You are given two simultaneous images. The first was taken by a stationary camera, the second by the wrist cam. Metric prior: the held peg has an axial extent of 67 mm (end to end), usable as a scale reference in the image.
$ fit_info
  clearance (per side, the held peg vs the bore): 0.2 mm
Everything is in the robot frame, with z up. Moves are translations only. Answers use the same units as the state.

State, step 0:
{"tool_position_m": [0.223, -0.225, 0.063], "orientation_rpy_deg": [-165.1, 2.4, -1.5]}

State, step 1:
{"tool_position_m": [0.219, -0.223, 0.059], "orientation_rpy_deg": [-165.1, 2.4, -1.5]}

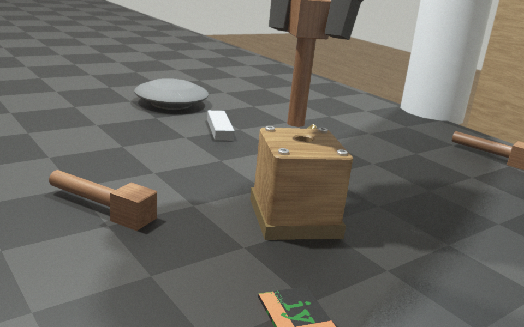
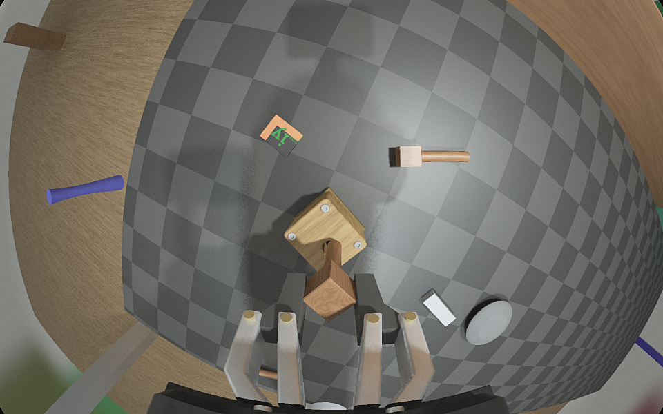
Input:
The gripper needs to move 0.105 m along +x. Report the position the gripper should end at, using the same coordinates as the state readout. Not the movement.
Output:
[0.324, -0.223, 0.059]
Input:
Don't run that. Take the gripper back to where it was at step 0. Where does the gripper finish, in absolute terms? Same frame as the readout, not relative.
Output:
[0.223, -0.225, 0.063]
